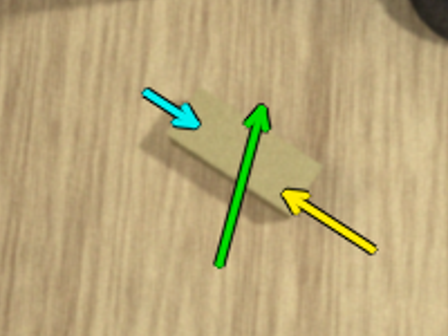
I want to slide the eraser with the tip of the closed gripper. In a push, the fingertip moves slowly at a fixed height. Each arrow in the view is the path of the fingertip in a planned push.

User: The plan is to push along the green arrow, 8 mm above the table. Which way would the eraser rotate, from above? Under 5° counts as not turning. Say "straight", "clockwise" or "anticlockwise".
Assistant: anticlockwise
